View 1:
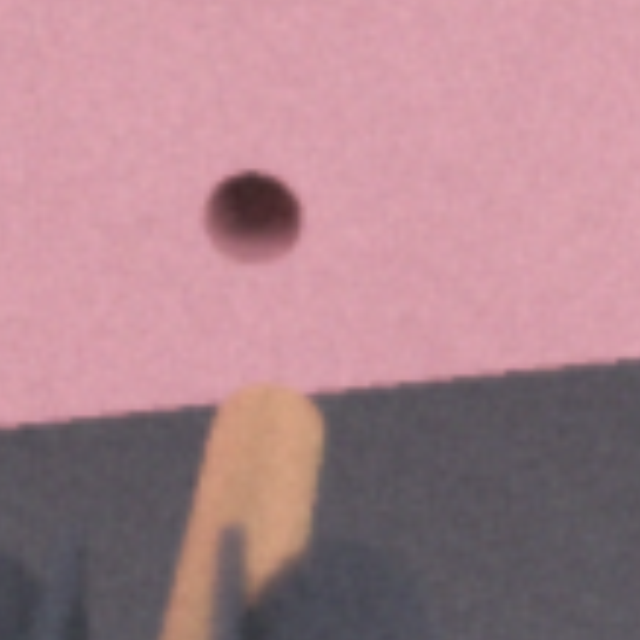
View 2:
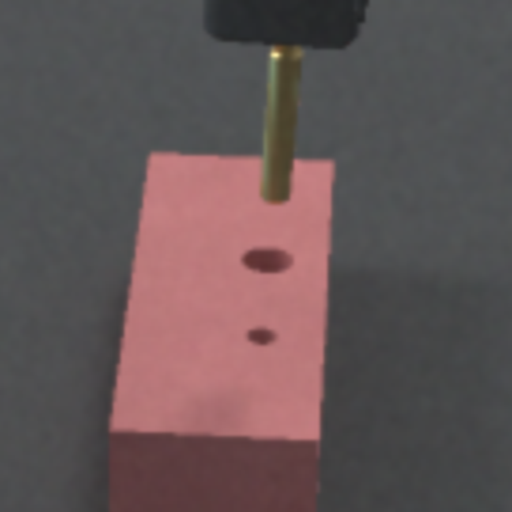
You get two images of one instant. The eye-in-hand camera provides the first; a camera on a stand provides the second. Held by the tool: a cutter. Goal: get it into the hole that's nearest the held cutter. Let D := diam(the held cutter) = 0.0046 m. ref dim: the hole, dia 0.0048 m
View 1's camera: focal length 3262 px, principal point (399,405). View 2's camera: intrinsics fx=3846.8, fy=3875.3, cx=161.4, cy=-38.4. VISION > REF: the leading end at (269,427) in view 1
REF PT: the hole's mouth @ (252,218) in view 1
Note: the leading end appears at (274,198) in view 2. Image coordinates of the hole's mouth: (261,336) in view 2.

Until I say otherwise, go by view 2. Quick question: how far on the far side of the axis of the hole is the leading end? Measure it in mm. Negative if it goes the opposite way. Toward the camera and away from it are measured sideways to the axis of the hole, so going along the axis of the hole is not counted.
1.8
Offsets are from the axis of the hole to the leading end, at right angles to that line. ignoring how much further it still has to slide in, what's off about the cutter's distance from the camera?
it's too far
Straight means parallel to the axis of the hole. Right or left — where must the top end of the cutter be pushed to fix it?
It must be pushed to the left.
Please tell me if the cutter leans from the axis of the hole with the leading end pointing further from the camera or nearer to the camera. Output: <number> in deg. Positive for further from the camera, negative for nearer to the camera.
3
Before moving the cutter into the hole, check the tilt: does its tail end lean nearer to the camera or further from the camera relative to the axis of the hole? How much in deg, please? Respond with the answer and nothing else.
nearer, 3 degrees
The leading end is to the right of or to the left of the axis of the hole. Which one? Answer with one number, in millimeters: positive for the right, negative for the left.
1.2
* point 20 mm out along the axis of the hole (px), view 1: (226,384)
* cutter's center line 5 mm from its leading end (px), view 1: (258,483)
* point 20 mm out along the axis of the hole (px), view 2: (265,217)
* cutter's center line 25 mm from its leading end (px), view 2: (286,49)
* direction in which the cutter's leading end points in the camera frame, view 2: [-0.06, 0.89, 0.46]
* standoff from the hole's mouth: 22.3 mm
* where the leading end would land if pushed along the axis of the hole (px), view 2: (270,330)
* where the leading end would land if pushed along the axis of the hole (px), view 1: (293,237)
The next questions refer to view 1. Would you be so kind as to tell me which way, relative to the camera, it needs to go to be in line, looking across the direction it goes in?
Toward the camera
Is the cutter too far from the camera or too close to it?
Too far from the camera, by 0.7 mm.
